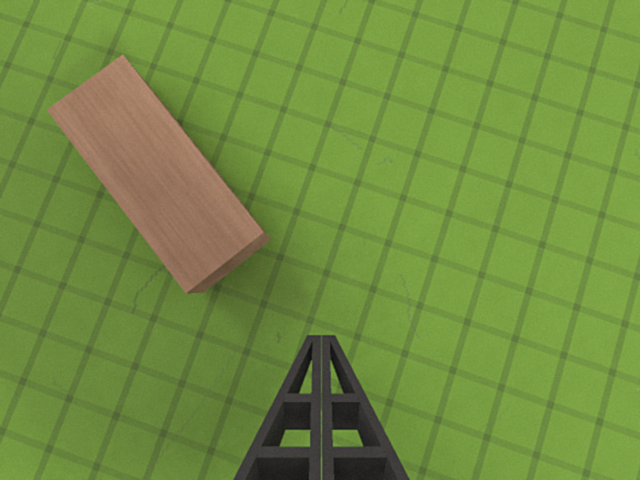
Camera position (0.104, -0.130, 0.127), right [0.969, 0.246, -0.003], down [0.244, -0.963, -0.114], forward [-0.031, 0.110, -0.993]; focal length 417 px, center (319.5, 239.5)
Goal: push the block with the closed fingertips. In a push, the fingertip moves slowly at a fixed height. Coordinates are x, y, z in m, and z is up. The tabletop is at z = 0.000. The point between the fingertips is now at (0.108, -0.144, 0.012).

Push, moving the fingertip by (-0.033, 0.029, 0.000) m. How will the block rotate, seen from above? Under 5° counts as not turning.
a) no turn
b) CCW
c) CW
b

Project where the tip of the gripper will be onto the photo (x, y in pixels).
(234, 210)

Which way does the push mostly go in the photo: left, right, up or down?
up

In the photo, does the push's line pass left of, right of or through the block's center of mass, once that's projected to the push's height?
Right of it
